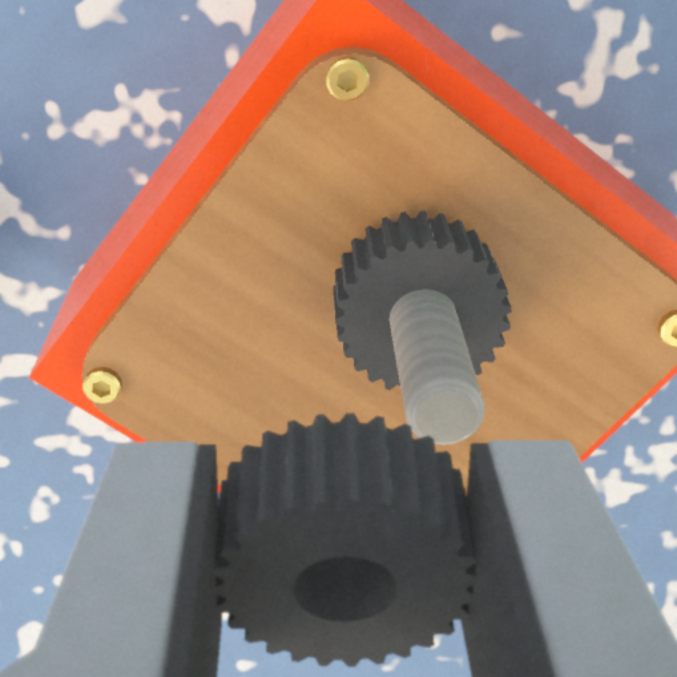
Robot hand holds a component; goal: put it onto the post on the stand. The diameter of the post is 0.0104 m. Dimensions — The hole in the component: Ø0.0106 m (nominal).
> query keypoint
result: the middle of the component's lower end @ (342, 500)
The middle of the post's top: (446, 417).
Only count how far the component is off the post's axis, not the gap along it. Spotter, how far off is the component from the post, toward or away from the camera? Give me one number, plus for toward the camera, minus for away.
+5.0 mm

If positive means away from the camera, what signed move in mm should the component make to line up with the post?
+5.0 mm
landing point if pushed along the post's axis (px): (335, 399)

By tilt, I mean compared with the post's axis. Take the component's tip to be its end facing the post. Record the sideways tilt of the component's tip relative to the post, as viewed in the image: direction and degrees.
Right, 2°

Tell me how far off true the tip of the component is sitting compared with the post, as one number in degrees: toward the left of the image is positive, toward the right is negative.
-2°

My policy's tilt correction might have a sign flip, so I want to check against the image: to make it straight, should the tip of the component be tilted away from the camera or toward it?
The tip should be tilted away from the camera.
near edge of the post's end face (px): (443, 391)
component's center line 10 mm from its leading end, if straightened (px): (346, 565)
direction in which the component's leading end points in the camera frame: [0.00, -0.56, 0.83]
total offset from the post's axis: 0.0147 m
